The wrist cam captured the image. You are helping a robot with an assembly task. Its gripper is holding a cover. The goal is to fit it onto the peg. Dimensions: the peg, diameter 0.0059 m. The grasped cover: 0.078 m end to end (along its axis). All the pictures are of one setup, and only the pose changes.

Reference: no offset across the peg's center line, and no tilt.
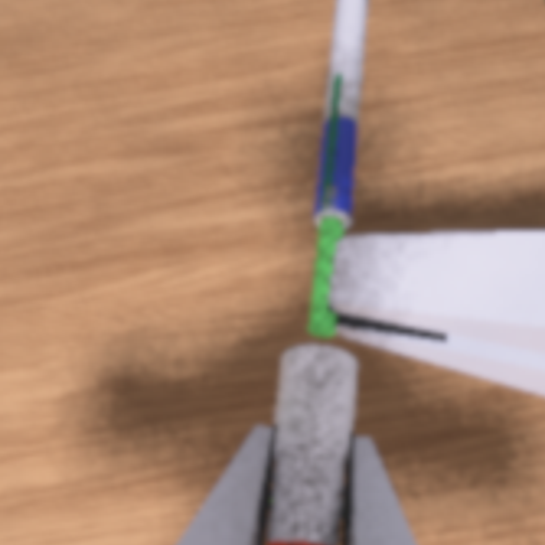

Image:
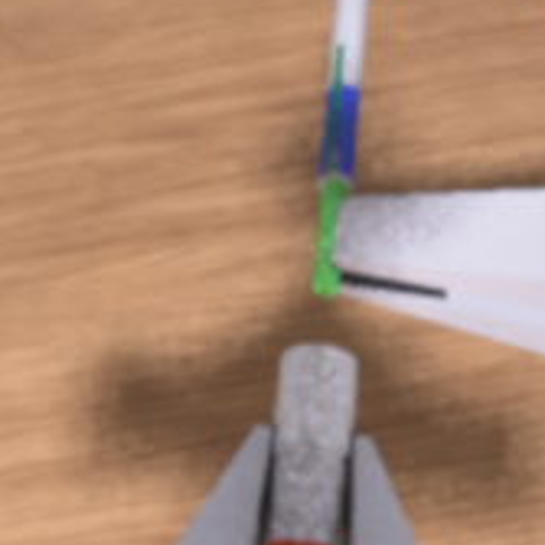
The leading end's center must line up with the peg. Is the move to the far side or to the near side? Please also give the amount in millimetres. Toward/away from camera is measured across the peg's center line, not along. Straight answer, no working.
0.0 mm

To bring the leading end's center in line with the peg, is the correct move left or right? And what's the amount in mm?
0.0 mm

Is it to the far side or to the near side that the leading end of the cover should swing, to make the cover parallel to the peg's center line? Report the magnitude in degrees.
0°

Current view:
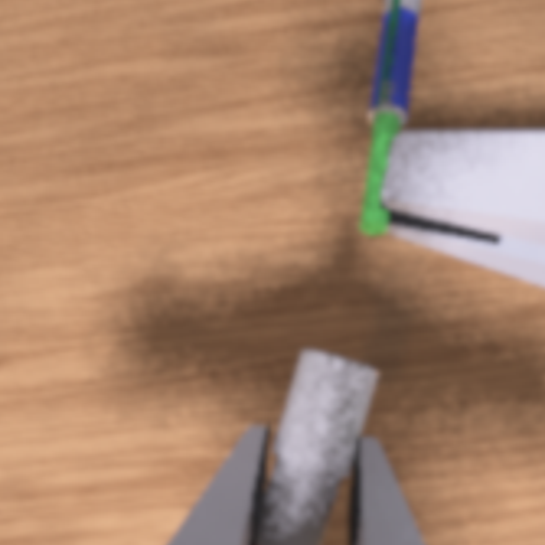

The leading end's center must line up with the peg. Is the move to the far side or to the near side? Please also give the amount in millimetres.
near side, 2.2 mm

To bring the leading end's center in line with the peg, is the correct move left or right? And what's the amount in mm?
right, 3.1 mm

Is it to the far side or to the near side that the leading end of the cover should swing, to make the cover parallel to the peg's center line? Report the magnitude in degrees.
far side, 15°

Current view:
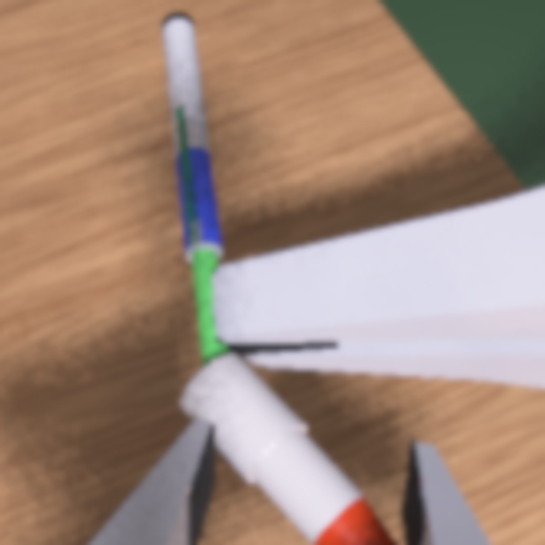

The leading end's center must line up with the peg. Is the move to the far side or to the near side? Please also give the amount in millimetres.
far side, 1.9 mm

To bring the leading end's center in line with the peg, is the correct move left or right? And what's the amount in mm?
right, 1.7 mm

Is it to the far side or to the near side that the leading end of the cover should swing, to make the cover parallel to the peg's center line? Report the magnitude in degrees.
near side, 2°

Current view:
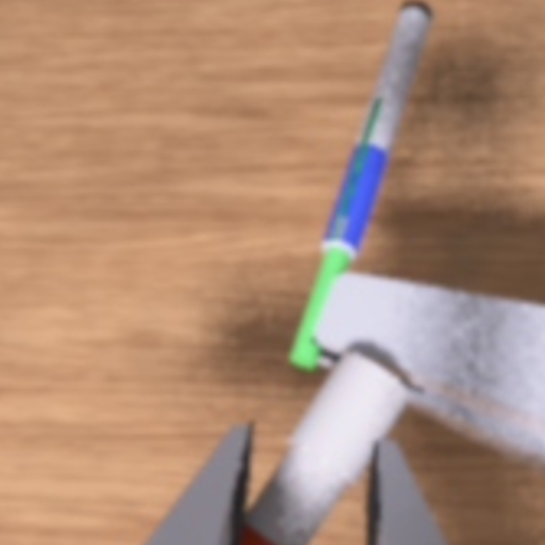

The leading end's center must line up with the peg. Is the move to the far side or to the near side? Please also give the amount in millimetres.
far side, 12.8 mm

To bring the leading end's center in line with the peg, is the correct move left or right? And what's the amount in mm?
left, 16.1 mm

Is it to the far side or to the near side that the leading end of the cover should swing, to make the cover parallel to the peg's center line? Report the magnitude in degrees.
far side, 8°

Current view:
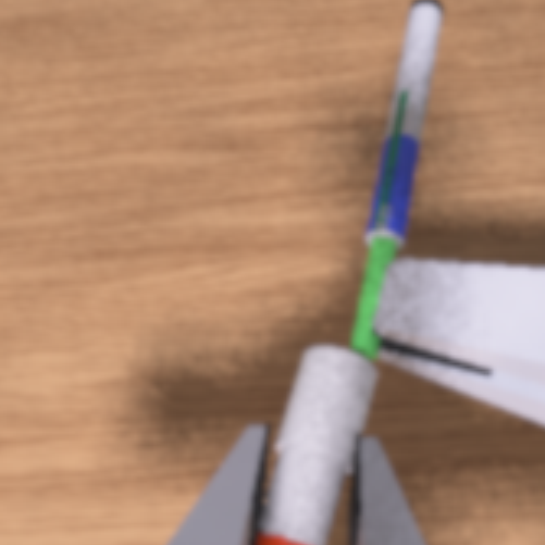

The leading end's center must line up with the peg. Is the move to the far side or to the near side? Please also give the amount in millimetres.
near side, 0.2 mm

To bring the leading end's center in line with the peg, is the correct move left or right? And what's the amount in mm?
right, 4.5 mm

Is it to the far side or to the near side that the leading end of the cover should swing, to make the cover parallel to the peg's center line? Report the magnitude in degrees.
0°

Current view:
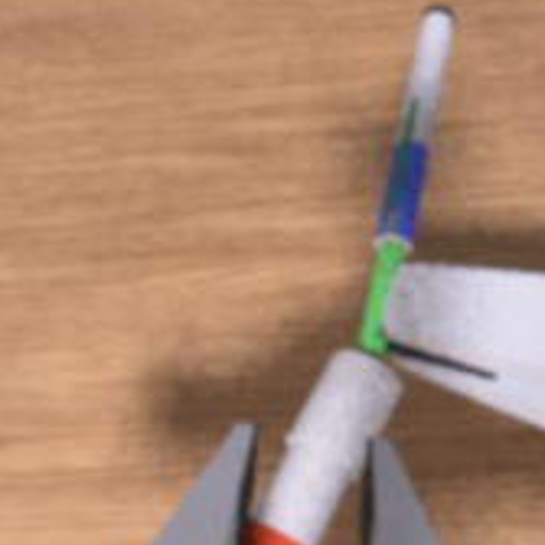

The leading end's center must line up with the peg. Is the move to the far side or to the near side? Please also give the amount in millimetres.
far side, 2.0 mm

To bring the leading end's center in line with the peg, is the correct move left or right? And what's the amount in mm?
0.0 mm

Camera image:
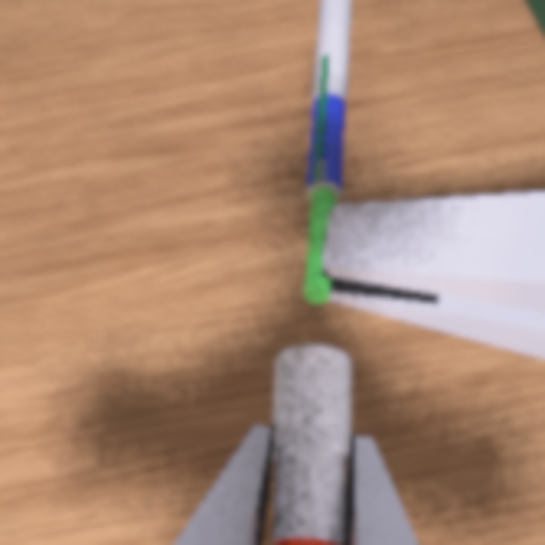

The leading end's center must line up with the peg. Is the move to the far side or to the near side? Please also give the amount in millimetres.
near side, 0.1 mm

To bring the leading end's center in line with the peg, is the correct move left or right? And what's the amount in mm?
0.0 mm

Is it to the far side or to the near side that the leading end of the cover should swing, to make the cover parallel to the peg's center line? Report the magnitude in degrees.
near side, 1°
